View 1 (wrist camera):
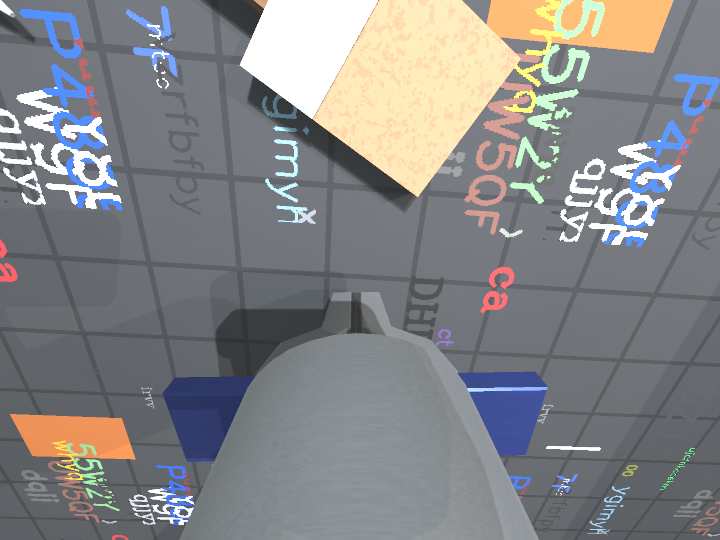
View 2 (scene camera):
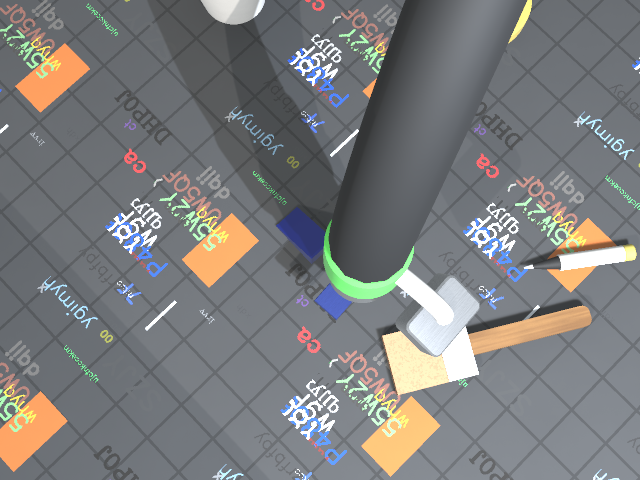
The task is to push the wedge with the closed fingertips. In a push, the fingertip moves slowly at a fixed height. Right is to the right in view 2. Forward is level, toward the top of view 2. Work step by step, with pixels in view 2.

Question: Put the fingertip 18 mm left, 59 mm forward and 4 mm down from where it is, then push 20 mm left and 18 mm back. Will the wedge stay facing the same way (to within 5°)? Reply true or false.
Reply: Center of mass: (308, 238)
Path: (336, 213) to (314, 234)
The line of the push goes through the center of mass.
That leaves almost no lever to turn it.
Answer: true
